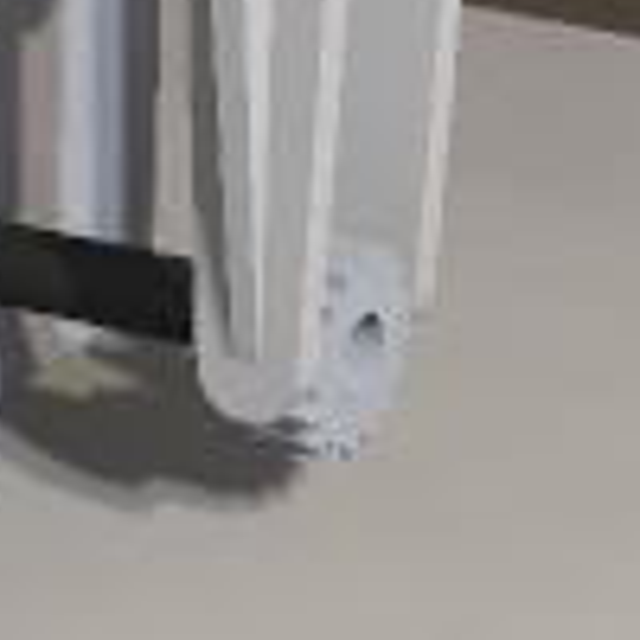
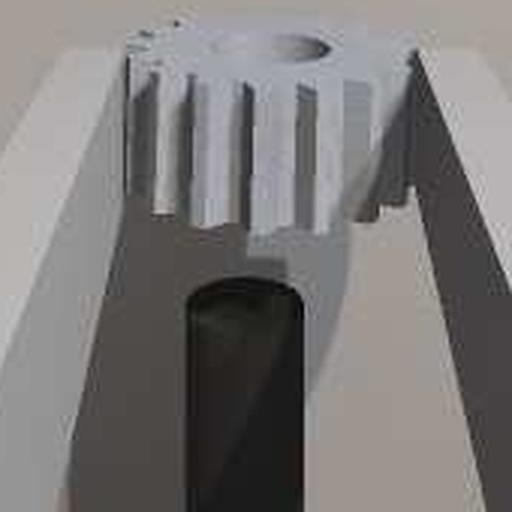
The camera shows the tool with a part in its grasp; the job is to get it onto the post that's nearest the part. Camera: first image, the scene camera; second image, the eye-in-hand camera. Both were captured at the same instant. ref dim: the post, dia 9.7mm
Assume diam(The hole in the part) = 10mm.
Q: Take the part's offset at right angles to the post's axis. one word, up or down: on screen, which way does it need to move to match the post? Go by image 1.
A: up
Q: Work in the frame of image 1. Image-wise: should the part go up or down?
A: Up
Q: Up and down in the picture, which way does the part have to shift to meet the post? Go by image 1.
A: Up
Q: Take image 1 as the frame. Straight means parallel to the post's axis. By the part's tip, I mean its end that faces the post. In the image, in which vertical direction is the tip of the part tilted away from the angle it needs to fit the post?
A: Up
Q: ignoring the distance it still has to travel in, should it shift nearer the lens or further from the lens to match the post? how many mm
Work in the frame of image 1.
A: further from the lens, 1 mm
